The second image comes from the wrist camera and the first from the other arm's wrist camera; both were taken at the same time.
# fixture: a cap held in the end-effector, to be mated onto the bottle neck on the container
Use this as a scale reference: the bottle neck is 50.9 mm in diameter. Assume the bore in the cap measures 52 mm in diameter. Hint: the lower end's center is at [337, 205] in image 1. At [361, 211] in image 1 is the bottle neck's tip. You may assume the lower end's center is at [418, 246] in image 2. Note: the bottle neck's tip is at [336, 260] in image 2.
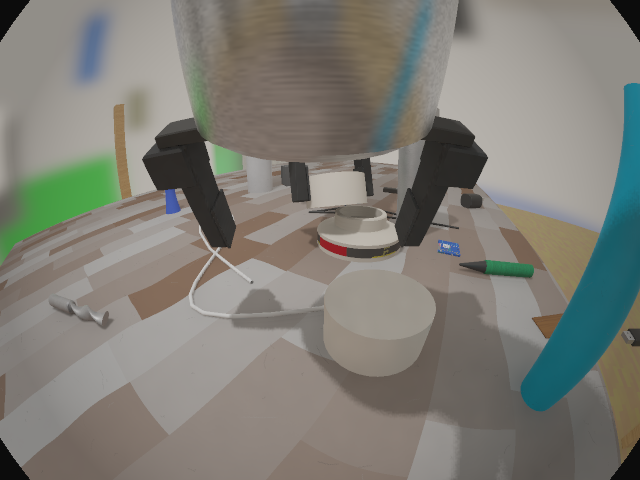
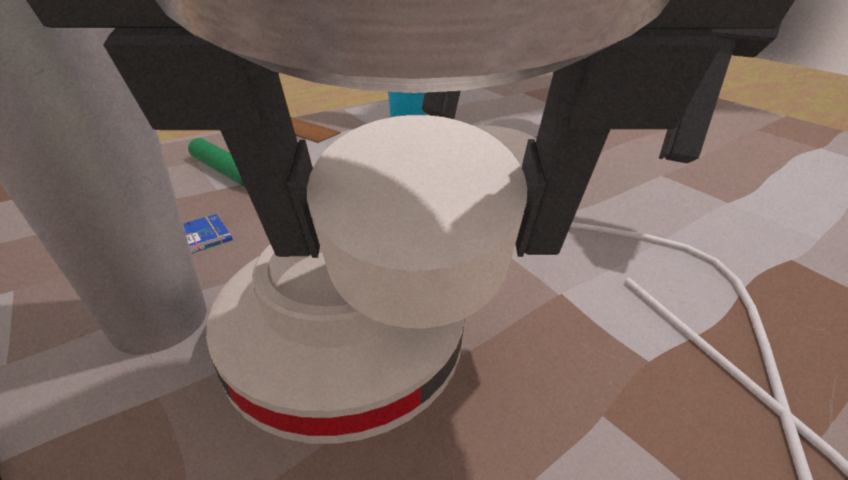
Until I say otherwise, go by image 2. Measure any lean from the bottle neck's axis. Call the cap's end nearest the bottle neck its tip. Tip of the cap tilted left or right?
Right
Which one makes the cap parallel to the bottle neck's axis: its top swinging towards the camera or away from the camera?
away
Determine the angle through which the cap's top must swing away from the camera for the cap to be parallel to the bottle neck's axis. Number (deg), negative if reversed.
16
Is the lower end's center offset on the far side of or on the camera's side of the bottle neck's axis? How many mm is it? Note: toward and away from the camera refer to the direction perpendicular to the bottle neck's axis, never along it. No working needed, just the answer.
camera's side, 5.4 mm
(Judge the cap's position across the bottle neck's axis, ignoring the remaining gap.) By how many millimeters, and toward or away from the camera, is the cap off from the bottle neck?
5.4 mm toward the camera.
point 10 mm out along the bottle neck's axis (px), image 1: [361, 201]
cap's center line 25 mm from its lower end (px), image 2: [417, 186]
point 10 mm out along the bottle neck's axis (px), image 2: [333, 234]
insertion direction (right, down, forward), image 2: [-0.03, 0.82, 0.58]
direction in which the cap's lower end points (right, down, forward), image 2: [-0.01, 0.62, 0.78]
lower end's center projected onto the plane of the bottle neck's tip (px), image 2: [417, 266]
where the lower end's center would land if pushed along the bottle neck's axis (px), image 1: [336, 213]
